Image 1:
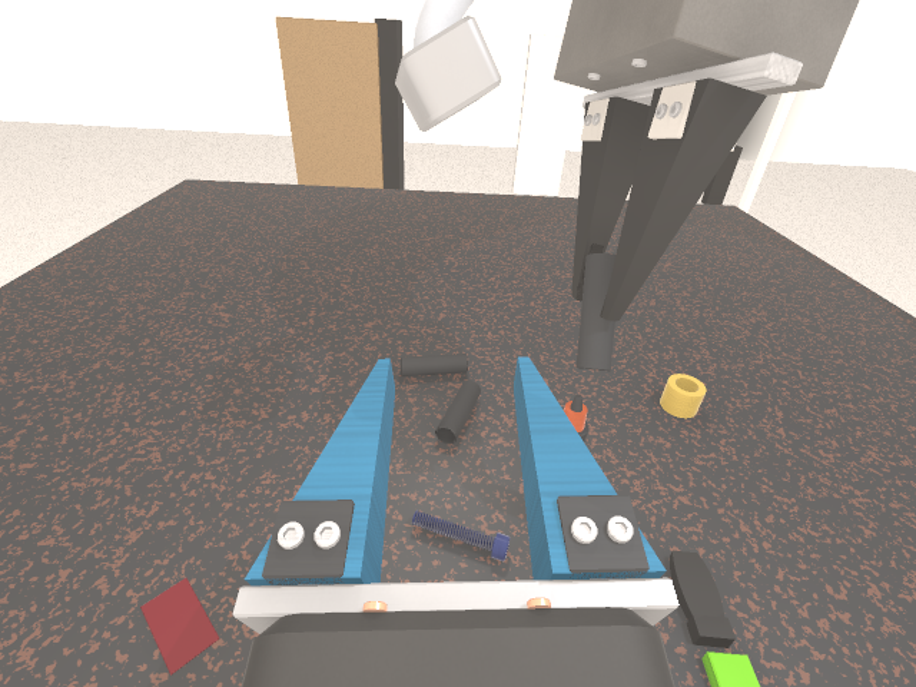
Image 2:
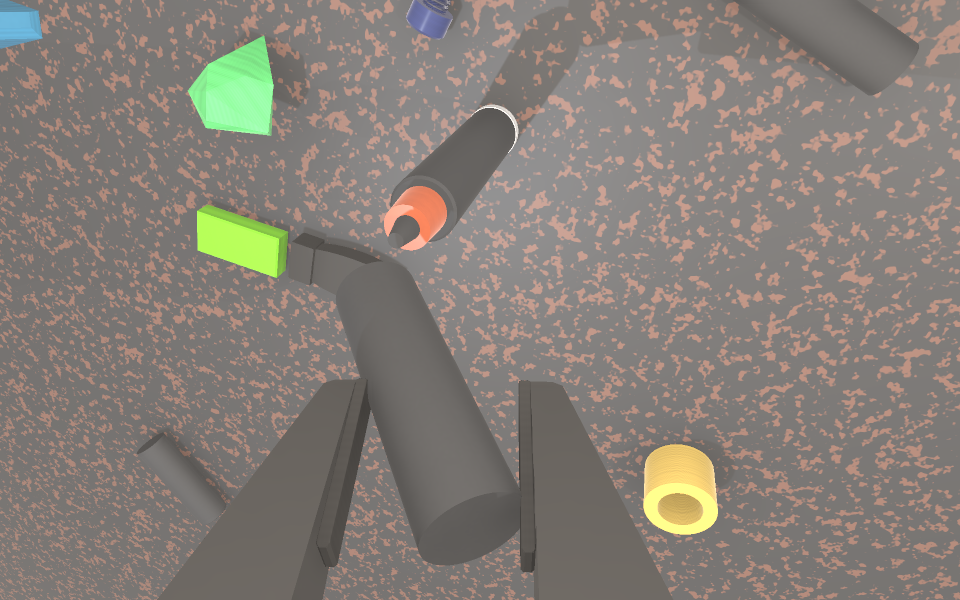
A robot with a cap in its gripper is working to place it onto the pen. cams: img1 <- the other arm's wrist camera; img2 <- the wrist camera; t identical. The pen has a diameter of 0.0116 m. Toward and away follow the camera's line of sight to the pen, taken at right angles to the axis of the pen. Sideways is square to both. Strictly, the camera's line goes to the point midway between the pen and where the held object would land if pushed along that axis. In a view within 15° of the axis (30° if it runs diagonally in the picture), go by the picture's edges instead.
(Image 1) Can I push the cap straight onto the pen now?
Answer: Not yet. Tilt the cap's back end 9.2° to the right and 36.0° nearer to the camera, pivoting on its leading end. Move the cap 2.9 mm to the left and 3.4 mm nearer to the camera. Then slide it straight on.
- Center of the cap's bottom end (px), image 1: (593, 369)
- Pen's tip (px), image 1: (579, 397)
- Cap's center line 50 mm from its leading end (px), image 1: (603, 259)
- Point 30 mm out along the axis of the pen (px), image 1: (592, 343)
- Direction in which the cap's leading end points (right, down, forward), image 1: [-0.11, 0.99, -0.05]
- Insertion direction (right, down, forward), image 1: [-0.05, 0.83, 0.56]
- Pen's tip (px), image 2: (395, 240)
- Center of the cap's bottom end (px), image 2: (375, 294)
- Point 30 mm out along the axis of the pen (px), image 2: (330, 314)
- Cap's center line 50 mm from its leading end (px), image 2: (471, 522)
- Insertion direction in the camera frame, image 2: [0.25, -0.48, 0.84]
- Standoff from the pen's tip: 14.8 mm
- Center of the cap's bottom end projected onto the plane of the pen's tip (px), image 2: (403, 260)
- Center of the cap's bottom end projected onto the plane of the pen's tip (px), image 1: (586, 394)
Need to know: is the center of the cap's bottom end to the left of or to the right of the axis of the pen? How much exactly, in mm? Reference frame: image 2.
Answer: Right, 3.7 mm
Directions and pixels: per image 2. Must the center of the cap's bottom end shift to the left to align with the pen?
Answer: Yes
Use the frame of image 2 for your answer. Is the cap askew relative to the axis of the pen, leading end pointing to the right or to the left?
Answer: Left
